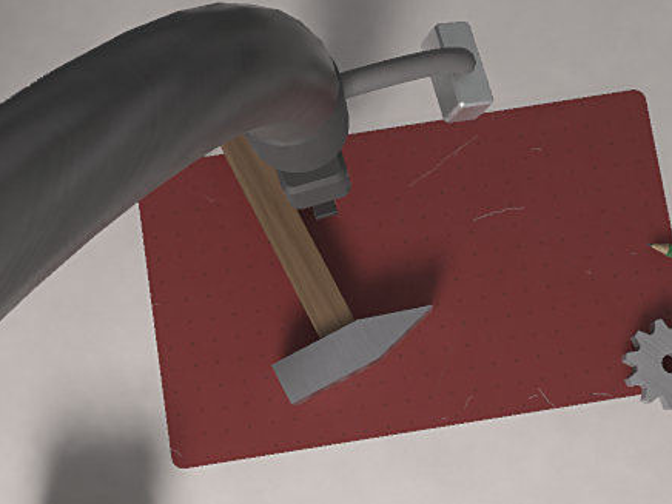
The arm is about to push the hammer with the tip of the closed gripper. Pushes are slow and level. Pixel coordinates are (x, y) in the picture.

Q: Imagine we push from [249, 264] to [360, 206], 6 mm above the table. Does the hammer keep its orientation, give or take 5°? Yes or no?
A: No

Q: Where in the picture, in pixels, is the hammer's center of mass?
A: [338, 341]

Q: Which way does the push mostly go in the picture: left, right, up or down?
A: right
